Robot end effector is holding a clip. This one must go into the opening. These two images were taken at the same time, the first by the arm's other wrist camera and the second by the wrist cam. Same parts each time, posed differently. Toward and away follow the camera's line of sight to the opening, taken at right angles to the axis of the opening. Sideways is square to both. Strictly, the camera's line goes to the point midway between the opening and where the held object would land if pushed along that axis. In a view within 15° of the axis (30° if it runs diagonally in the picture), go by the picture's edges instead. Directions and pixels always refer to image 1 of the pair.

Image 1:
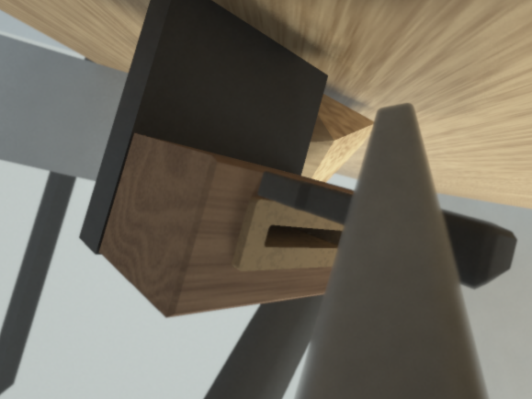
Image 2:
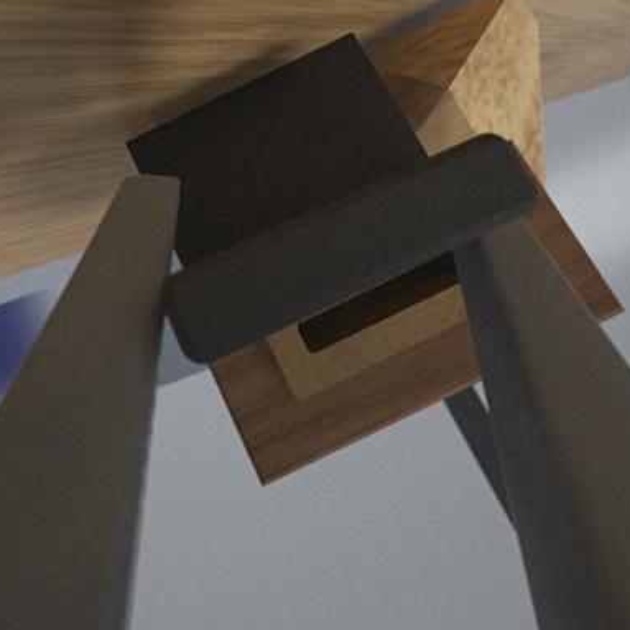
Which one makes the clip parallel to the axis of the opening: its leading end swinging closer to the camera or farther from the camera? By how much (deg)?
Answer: 6 degrees farther
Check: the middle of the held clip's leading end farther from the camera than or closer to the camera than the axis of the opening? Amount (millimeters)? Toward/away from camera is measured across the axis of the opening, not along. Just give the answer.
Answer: 13 mm closer
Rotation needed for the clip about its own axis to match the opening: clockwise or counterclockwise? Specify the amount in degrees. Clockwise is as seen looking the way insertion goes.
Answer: 1 degree counterclockwise
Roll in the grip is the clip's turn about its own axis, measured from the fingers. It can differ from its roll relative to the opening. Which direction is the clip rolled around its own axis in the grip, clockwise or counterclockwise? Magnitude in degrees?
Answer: 29 degrees counterclockwise
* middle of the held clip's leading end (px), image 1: (303, 192)
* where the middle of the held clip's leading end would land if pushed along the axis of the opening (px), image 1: (286, 186)
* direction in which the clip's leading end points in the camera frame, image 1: [-0.82, -0.20, 0.54]

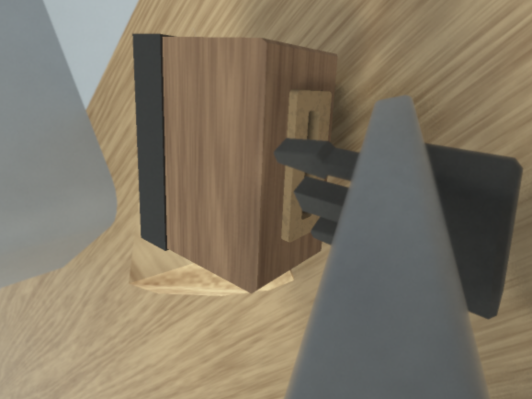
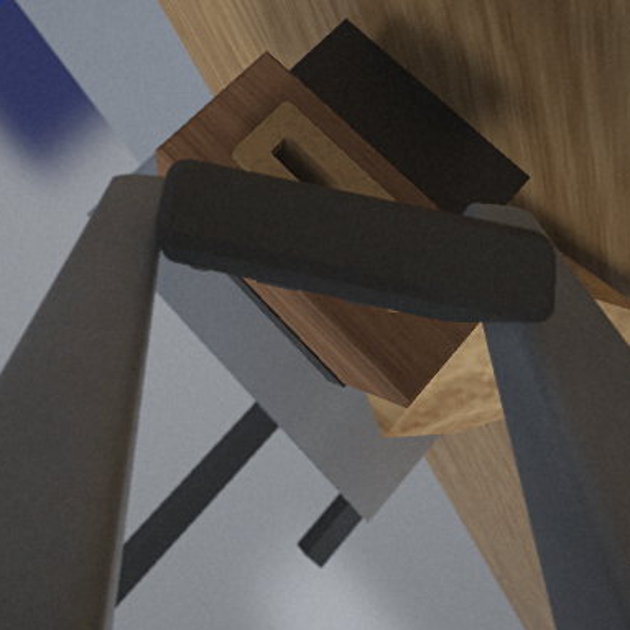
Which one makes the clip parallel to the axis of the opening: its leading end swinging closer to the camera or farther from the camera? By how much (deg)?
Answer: 0 degrees
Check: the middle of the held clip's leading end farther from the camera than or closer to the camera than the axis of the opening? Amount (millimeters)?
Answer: 16 mm closer
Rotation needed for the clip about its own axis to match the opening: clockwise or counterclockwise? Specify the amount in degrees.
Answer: 34 degrees clockwise
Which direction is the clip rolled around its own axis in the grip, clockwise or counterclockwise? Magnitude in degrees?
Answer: 7 degrees clockwise
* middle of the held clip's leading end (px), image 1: (301, 192)
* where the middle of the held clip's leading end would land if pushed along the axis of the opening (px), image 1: (259, 180)
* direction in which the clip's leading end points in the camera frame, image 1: [-0.83, -0.19, 0.52]

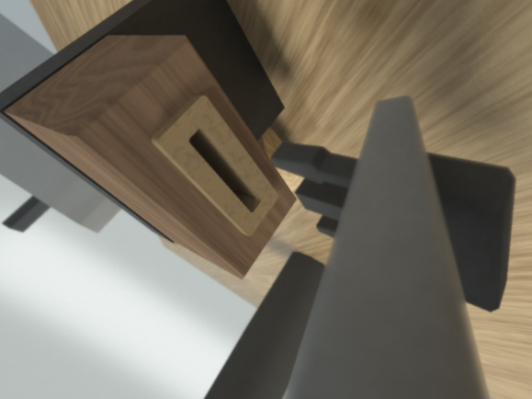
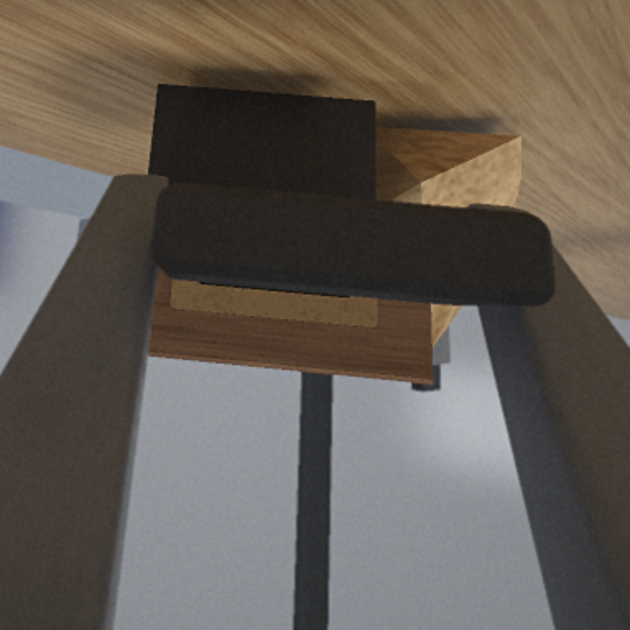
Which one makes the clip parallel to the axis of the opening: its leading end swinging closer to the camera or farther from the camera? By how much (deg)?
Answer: 0 degrees
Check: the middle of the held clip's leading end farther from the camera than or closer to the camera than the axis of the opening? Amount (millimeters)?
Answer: 2 mm closer
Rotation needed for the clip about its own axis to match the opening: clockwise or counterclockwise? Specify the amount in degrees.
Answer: 0 degrees
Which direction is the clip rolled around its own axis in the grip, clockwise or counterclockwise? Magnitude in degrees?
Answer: 0 degrees
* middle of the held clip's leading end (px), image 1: (303, 191)
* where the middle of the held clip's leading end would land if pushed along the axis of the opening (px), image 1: (224, 167)
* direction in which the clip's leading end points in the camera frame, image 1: [-0.82, -0.20, 0.54]

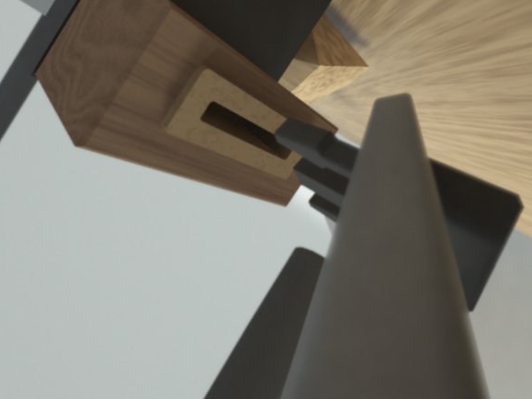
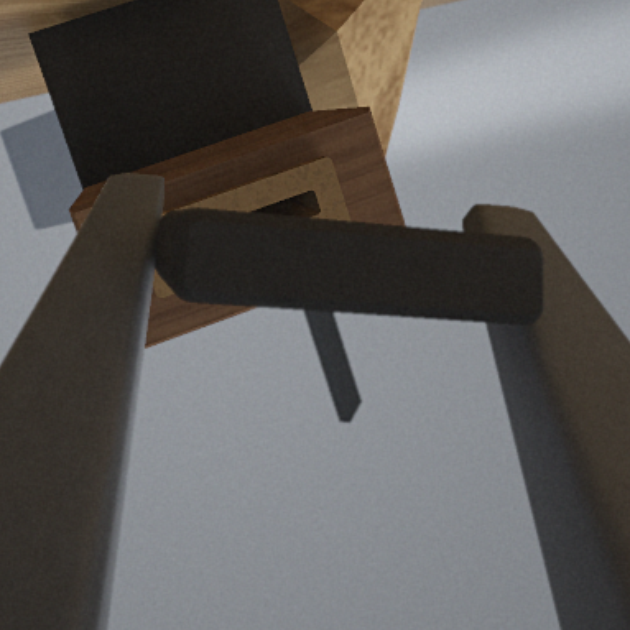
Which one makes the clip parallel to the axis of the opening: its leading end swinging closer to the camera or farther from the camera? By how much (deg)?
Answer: 4 degrees farther
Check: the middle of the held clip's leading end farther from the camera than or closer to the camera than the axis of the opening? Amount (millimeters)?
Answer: 2 mm closer
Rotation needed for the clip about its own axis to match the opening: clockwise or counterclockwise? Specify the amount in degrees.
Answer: 24 degrees counterclockwise
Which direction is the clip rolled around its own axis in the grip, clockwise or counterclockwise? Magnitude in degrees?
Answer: 0 degrees
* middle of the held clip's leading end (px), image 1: (301, 167)
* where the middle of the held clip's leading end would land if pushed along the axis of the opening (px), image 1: (250, 126)
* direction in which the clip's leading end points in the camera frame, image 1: [-0.79, -0.39, 0.48]

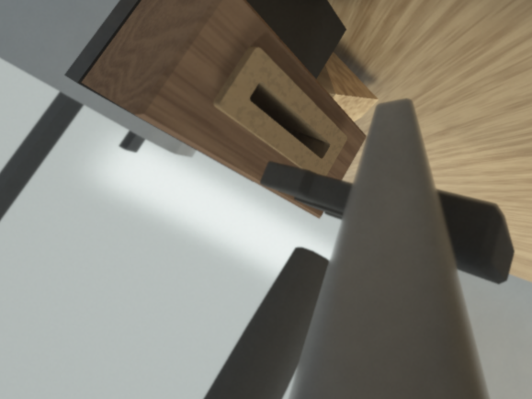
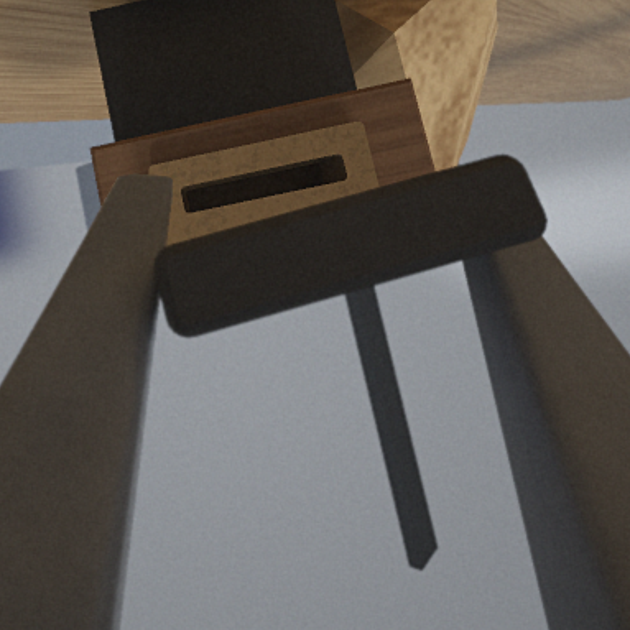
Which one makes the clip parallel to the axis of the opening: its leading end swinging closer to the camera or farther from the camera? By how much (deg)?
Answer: 6 degrees farther
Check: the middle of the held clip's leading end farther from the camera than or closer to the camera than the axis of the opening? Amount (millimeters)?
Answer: 3 mm closer
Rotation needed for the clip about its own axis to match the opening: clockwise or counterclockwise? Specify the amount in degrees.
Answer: 4 degrees clockwise
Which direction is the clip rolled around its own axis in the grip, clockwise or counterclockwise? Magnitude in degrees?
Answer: 20 degrees counterclockwise
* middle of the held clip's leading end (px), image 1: (303, 192)
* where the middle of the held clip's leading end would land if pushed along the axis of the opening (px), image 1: (262, 169)
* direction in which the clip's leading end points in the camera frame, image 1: [-0.82, -0.20, 0.54]

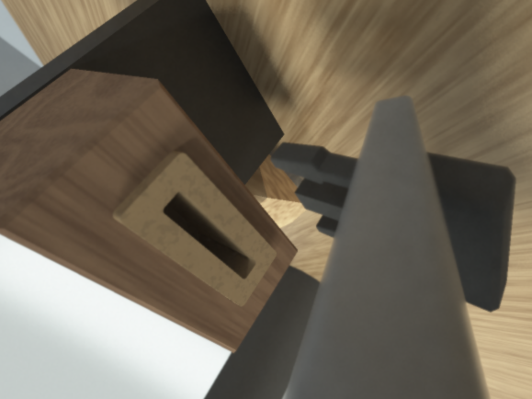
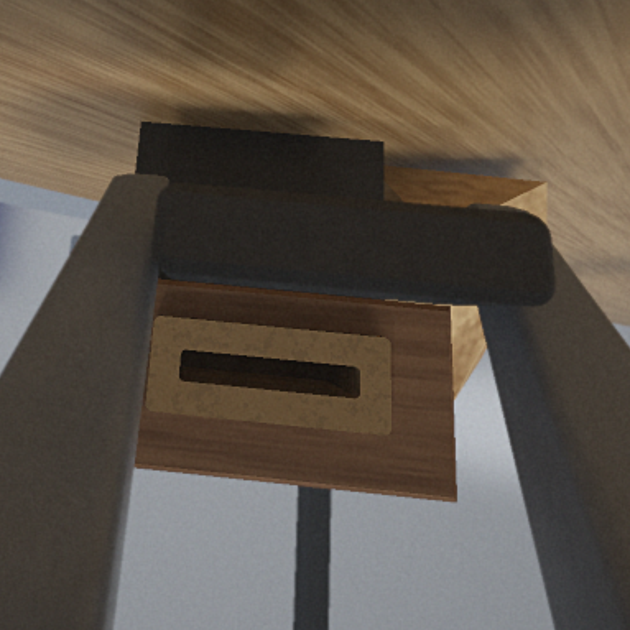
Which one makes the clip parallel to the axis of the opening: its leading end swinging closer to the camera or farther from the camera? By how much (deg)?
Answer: 0 degrees
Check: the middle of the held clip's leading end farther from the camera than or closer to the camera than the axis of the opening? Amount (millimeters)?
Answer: 4 mm farther
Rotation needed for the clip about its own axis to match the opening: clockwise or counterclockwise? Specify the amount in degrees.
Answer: 0 degrees
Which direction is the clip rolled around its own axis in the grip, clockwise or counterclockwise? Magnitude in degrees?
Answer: 0 degrees
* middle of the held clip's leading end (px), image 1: (303, 191)
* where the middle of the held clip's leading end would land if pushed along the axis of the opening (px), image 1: (260, 178)
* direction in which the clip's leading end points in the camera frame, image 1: [-0.82, -0.20, 0.54]
